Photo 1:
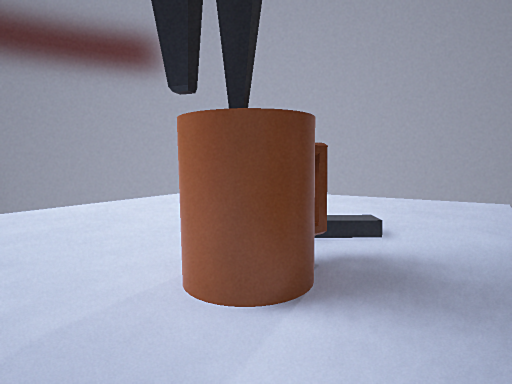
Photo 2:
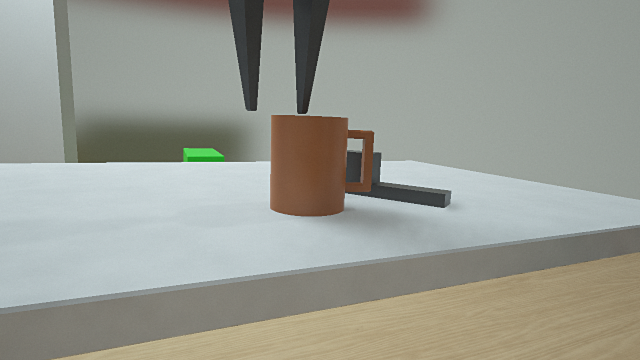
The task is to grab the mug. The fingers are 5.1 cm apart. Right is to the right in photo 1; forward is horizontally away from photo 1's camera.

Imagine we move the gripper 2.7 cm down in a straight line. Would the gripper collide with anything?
No
